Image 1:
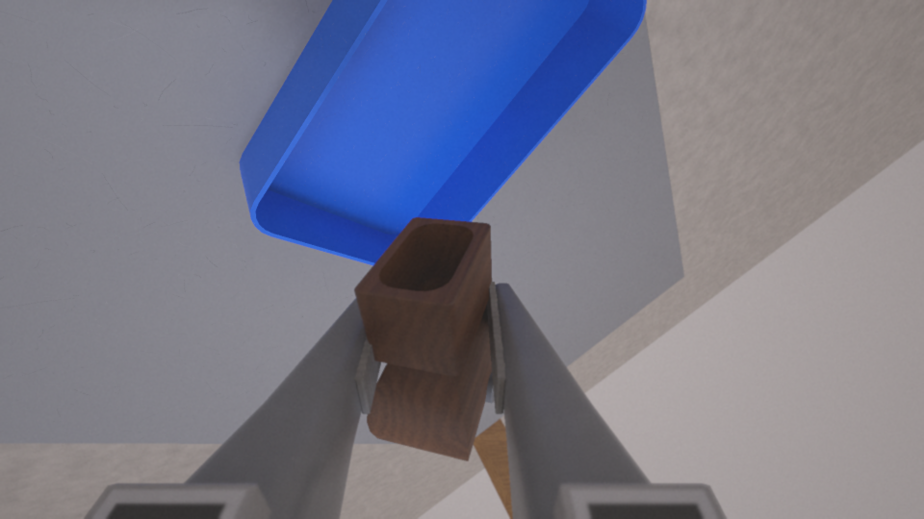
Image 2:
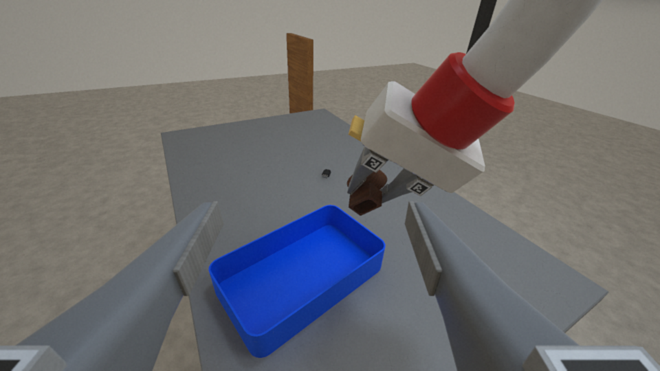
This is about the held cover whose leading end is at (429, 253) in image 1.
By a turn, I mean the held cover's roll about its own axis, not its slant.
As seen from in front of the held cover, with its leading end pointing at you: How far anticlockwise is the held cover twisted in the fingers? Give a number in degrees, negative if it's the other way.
-16

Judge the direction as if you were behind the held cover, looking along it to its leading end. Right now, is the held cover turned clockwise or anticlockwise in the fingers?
anticlockwise

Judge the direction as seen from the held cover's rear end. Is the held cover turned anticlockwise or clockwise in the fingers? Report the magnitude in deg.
anticlockwise, 16 degrees
